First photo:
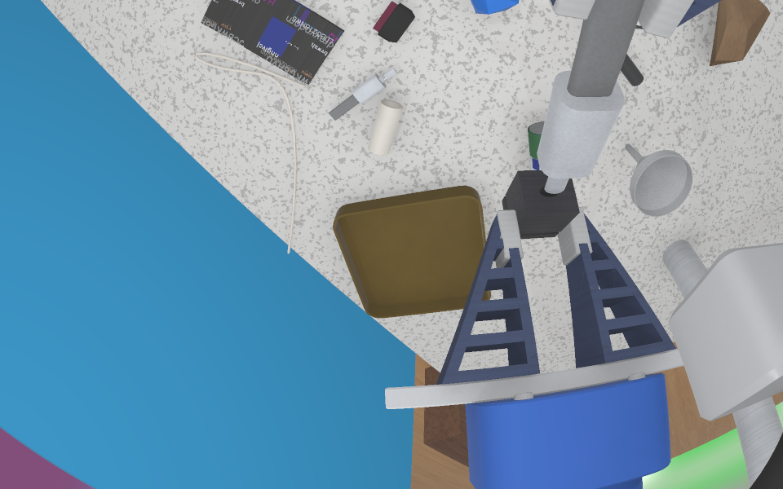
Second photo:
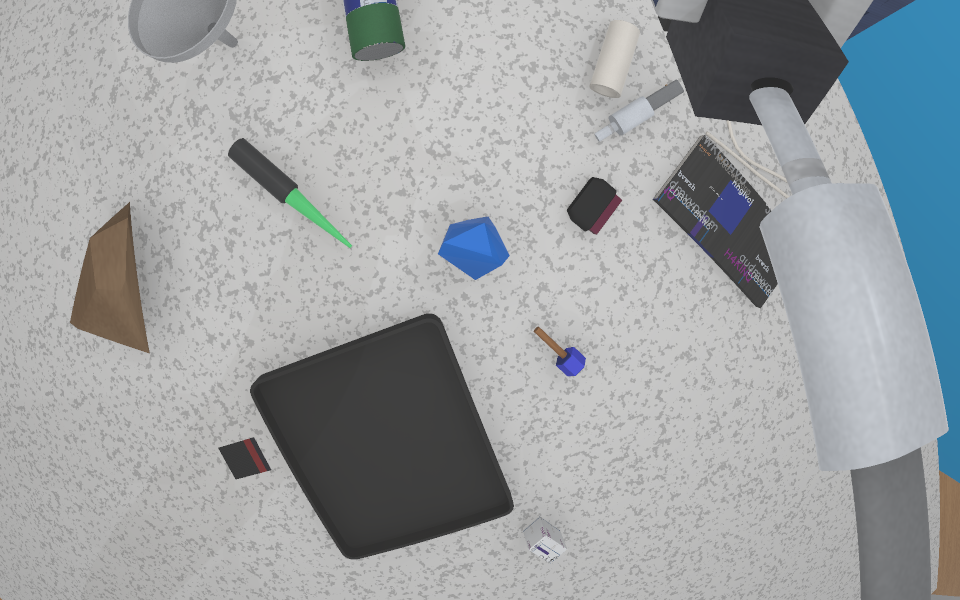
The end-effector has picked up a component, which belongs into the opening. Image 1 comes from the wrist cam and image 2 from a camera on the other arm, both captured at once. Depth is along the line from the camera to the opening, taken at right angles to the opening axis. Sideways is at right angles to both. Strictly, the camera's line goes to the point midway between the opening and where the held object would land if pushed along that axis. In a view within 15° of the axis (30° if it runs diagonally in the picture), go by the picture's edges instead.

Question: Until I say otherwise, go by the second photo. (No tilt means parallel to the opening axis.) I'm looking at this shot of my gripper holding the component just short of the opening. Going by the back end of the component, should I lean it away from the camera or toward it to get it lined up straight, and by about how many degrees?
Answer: Toward the camera, 8°
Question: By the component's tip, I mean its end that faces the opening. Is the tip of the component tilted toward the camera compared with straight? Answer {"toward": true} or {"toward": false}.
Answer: {"toward": true}
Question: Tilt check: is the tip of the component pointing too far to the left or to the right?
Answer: left
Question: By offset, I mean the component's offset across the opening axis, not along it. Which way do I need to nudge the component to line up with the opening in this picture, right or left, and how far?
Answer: Right, 0.9 mm
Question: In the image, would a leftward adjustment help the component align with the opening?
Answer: No
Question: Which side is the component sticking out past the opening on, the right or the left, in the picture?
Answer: left
